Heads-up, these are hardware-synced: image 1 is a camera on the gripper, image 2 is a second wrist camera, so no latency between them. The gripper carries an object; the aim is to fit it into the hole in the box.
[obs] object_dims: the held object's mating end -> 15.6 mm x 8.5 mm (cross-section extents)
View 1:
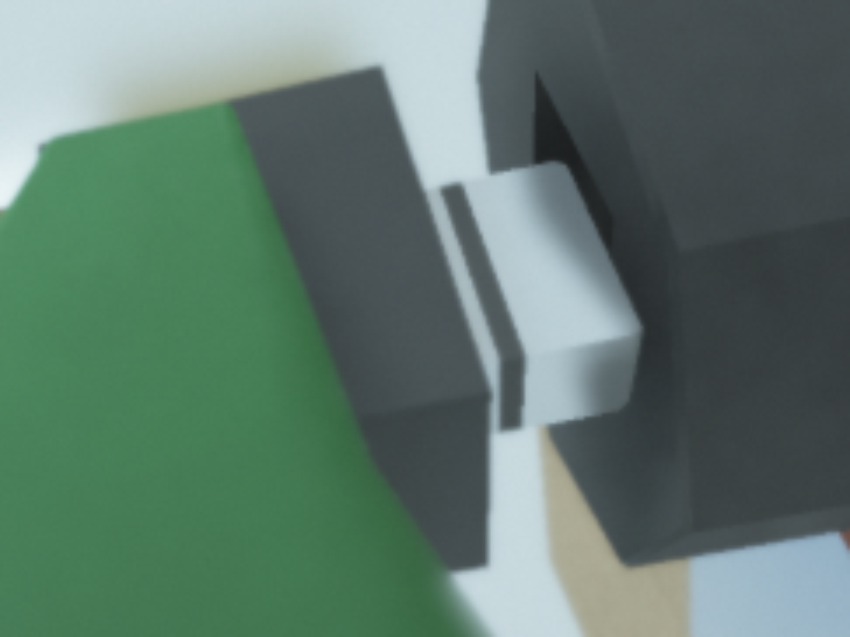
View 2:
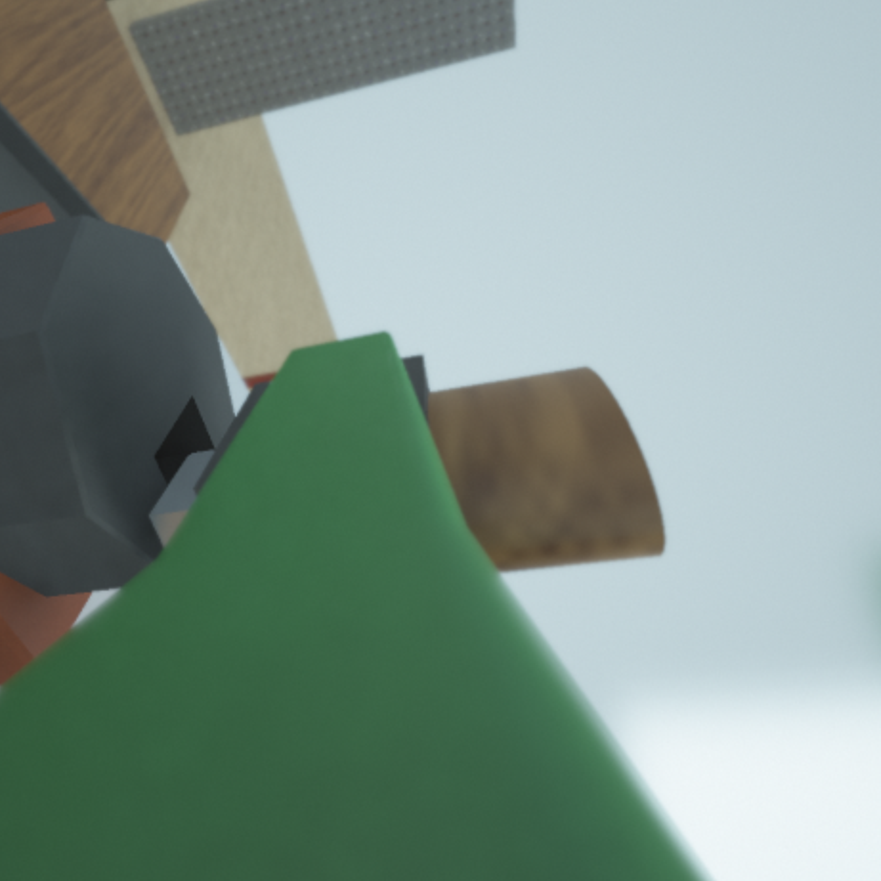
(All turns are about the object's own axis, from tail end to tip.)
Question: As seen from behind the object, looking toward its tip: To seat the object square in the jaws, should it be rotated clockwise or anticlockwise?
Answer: Anticlockwise
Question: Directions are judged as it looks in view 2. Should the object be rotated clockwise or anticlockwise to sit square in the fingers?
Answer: Anticlockwise
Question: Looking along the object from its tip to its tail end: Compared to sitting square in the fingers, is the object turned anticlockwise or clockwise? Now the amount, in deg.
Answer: 11 degrees anticlockwise
